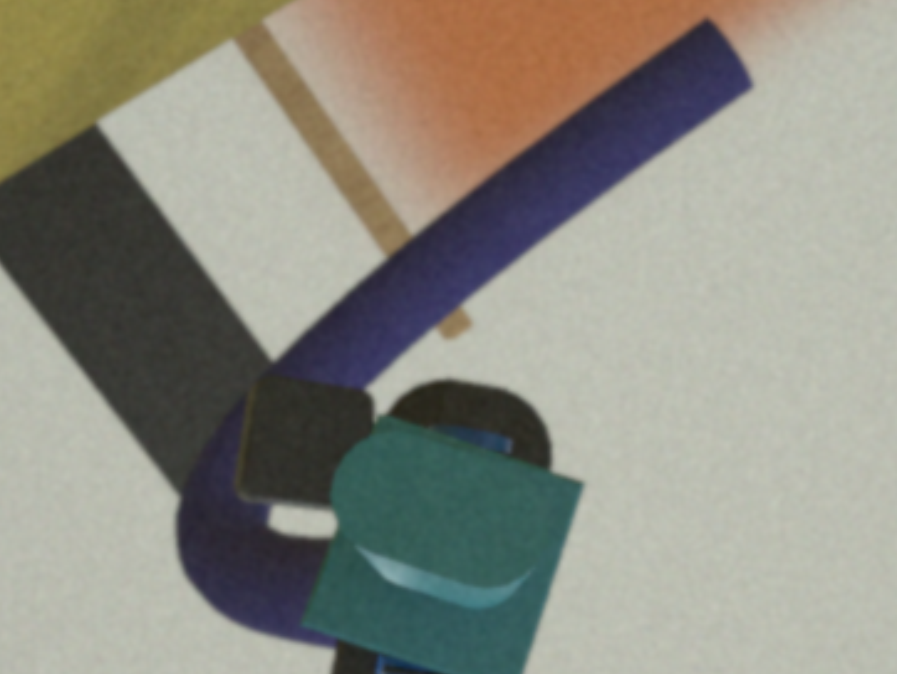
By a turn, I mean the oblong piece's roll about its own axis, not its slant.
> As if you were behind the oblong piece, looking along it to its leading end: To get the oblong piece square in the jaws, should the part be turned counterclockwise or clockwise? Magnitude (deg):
9° clockwise

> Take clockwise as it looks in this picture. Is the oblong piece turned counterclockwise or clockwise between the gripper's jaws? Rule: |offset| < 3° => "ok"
Clockwise

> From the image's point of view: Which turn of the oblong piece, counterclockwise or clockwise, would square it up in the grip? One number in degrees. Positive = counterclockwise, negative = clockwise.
9
